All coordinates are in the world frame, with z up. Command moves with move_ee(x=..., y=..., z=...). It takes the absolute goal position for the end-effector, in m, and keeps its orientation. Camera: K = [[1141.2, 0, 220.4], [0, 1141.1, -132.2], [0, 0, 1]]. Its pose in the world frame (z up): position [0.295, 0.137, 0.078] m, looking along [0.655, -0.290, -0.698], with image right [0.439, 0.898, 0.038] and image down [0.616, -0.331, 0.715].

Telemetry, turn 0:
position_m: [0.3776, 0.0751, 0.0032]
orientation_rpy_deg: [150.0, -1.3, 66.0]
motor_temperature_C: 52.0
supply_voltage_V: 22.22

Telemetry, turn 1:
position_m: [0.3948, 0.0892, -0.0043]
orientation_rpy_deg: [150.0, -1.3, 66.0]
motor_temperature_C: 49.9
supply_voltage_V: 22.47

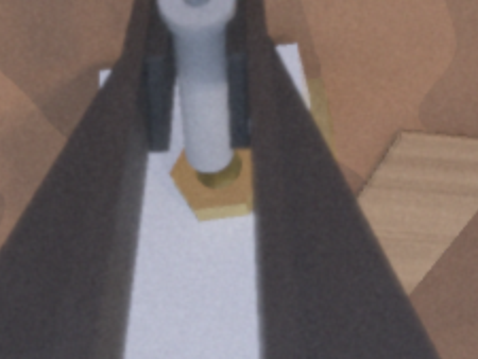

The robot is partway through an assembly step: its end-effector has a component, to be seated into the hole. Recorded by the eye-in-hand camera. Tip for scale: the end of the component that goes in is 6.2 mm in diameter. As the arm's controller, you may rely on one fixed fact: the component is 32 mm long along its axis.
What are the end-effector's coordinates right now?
[0.3948, 0.0892, -0.0043]

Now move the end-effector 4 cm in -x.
move_ee(x=0.3548, y=0.0892, z=-0.0043)

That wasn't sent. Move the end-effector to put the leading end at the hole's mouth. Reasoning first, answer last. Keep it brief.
Now at [0.3948, 0.0892, -0.0043]
Move by [0.0130, -0.0048, -0.0055]
x: 0.3948 + 0.0130 = 0.4078
y: 0.0892 - 0.0048 = 0.0844
z: -0.0043 - 0.0055 = -0.0098
Answer: move_ee(x=0.4078, y=0.0844, z=-0.0098)
